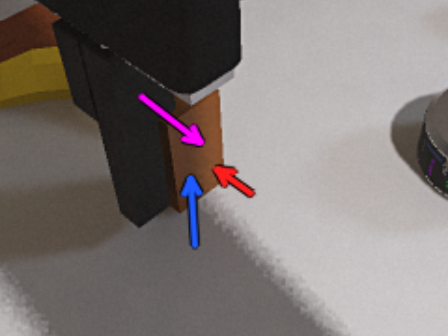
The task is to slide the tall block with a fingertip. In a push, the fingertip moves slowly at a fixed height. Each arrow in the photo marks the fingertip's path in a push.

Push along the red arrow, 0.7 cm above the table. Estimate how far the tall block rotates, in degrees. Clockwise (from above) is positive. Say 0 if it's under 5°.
-29
